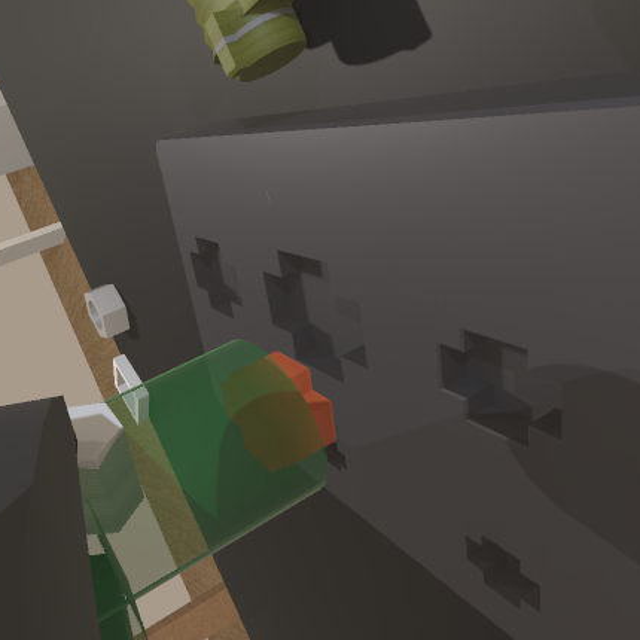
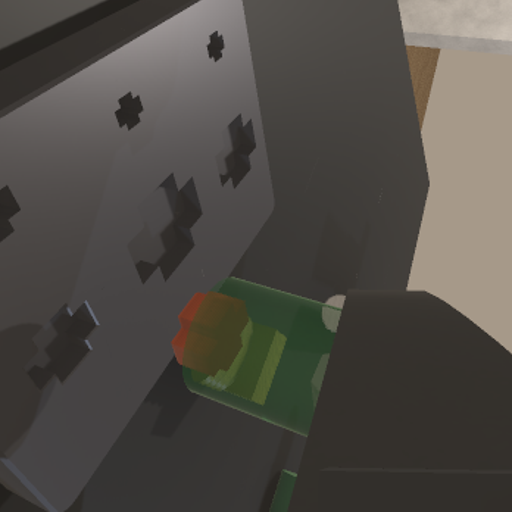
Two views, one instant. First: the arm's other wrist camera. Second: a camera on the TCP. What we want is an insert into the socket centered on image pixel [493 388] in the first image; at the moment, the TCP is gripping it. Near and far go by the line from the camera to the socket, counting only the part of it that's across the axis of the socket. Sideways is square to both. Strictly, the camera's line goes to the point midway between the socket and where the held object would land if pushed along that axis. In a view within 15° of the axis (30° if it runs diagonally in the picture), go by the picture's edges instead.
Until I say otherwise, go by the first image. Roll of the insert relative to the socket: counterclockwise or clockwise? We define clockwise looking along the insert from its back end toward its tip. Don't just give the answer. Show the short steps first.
Across its tip, its midline runs from [294, 360] to [304, 431]
Matched to the socket, that would run from [293, 359] to [306, 432]
So it's rolled about 2° clockwise
Answer: clockwise
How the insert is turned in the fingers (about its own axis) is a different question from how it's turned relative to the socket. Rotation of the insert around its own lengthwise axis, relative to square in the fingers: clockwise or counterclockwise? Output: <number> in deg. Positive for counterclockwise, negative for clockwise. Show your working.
Across its tip, its midline runs from [294, 360] to [304, 431]
Square in the fingers, that would run from [299, 364] to [299, 427]
So it's rolled about 10° counterclockwise
Answer: 10
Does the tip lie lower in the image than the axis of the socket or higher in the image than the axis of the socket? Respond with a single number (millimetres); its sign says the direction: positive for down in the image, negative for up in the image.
-10.7
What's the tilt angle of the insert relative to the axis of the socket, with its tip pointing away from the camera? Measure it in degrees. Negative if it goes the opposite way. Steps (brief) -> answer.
If it were straight, the insert would be seen about 61° from end-on
It's seen about 61° from end-on
Its back end leans 61 - 61 = 0°
Answer: 0
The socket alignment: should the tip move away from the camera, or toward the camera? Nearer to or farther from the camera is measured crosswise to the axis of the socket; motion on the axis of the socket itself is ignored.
toward
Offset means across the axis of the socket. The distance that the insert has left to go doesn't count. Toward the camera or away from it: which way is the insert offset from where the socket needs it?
Away
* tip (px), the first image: [299, 397]
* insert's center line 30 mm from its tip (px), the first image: [113, 495]
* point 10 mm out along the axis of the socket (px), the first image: [439, 421]
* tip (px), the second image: [193, 325]
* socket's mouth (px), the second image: [64, 345]
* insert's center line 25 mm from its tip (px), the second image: [307, 363]
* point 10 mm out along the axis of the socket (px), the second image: [104, 361]
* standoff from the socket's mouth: 20.2 mm
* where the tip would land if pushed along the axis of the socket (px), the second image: [114, 298]
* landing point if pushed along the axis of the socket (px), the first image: [403, 342]
